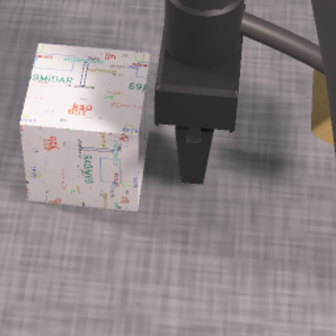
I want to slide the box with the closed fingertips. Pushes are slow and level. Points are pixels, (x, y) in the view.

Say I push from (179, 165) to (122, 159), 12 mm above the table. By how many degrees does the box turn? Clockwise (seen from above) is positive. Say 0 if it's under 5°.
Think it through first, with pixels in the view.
In the view, it goes mostly left.
The center of mass is at (88, 127). Projected to the push's height, it's at (89, 155).
The push's line passes through the center of mass.
Pushing left, through the center of mass, slides it with almost no turn.
Answer: 0
